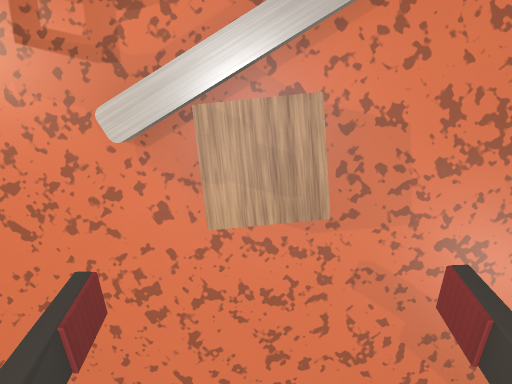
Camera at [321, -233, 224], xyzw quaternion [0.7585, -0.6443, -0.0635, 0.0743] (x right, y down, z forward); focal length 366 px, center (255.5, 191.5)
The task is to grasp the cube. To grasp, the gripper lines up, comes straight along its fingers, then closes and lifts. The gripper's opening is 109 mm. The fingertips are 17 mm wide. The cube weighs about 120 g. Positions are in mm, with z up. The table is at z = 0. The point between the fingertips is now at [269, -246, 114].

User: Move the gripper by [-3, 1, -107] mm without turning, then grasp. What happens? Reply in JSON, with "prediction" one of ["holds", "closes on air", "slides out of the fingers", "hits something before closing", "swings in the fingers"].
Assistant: {"prediction": "slides out of the fingers"}
